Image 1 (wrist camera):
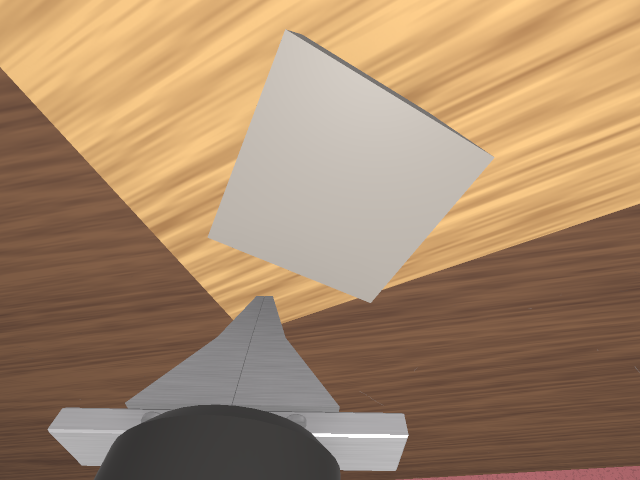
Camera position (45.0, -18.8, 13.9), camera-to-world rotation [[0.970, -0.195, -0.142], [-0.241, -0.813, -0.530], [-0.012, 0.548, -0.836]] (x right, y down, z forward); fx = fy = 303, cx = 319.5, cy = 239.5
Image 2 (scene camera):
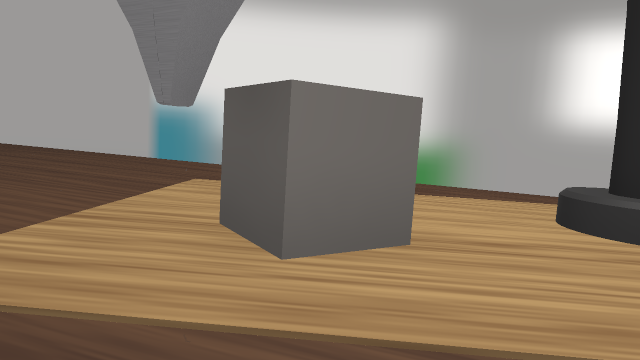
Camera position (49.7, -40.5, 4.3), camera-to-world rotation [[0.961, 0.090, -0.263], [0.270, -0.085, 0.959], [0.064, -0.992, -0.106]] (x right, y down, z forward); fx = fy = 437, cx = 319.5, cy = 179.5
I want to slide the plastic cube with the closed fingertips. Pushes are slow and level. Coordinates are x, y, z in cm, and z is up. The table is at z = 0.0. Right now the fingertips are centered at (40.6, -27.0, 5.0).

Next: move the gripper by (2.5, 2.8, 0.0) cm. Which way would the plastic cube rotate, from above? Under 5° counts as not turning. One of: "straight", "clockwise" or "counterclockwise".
straight
